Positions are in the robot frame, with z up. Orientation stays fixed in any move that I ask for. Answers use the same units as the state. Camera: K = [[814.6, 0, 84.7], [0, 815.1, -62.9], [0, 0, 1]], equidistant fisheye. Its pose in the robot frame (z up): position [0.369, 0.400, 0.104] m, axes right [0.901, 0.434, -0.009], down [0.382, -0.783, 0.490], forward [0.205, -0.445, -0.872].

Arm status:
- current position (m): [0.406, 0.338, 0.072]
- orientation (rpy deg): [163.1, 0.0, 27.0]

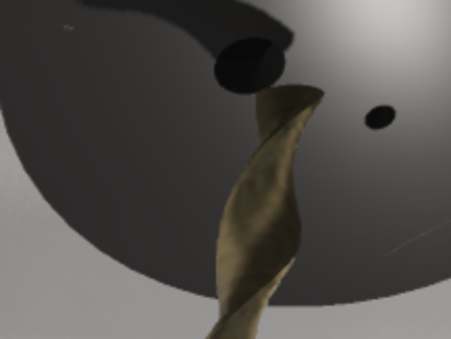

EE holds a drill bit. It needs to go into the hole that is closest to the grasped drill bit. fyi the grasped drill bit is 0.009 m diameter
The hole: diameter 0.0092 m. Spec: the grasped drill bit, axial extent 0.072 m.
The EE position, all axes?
[0.406, 0.338, 0.072]
